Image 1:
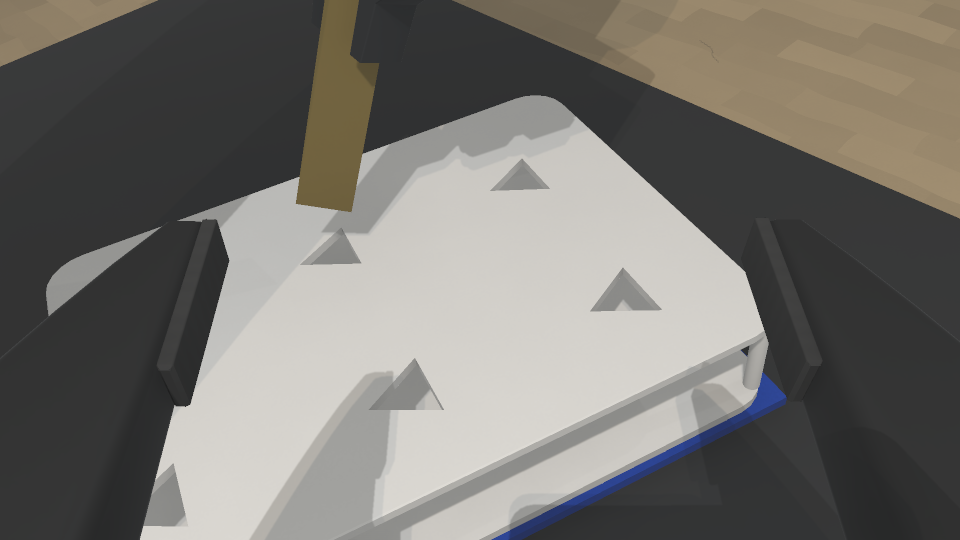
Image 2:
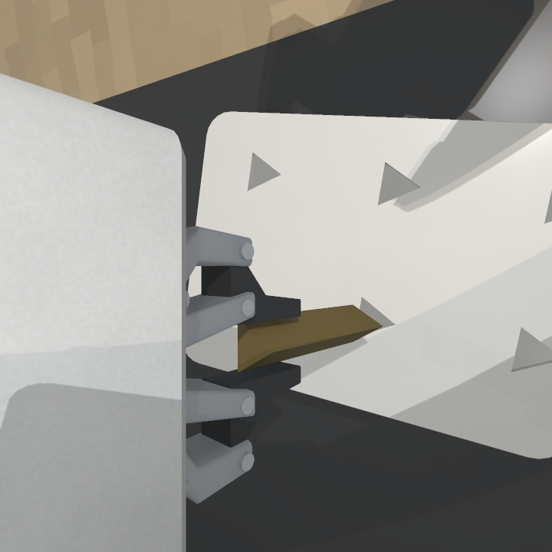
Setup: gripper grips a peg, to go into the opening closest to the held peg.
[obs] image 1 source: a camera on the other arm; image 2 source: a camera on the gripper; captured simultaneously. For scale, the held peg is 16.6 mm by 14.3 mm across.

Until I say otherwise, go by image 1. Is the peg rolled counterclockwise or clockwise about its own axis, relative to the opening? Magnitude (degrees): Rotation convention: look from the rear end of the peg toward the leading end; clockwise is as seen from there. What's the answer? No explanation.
counterclockwise, 11 degrees
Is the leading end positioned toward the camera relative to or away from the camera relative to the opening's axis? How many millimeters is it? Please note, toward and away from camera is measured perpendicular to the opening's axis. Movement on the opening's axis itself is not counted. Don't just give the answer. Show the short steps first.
Leading end at (324, 200), opening at (334, 251)
Gap along the axis ≈ 21.7 mm
Pushed straight in, it lands at (340, 252)
Its miss has a component of 2.3 px toward the camera
Scale that way ≈ 2.02 px/mm
Offset = 2.3 / 2.02 = 1.1 mm
=> toward, 1.1 mm
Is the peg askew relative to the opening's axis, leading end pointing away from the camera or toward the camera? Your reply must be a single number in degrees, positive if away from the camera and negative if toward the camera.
-4
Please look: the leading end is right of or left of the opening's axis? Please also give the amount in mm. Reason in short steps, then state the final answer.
Leading end at (324, 200), opening at (334, 251)
Gap along the axis ≈ 21.7 mm
Pushed straight in, it lands at (340, 252)
Its miss has a component of 5.9 px right
Scale that way ≈ 3.14 px/mm
Offset = 5.9 / 3.14 = 1.9 mm
=> right, 1.9 mm
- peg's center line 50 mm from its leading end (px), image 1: (350, 42)
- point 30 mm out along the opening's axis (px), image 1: (310, 178)
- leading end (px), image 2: (362, 324)
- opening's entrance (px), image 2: (370, 319)
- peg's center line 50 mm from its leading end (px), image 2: (289, 339)
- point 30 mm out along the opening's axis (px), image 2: (364, 332)
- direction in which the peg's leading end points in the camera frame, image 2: [0.67, 0.00, 0.74]
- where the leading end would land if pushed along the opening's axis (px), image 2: (367, 316)
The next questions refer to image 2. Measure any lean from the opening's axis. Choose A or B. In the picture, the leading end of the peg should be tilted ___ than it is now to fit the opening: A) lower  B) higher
B
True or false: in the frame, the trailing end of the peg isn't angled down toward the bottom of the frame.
True
